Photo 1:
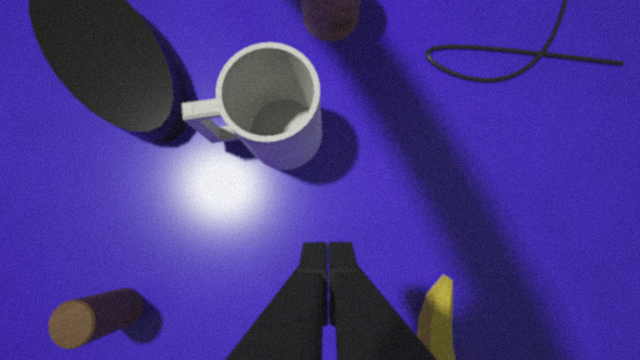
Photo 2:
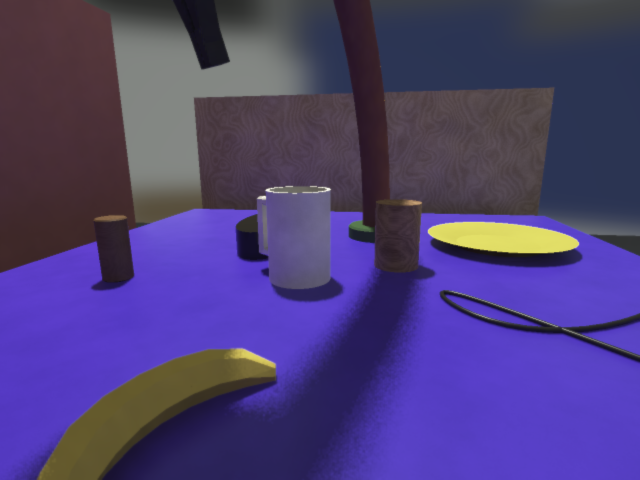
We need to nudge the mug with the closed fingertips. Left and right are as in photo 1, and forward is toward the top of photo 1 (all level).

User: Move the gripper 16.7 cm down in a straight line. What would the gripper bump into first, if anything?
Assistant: Nothing
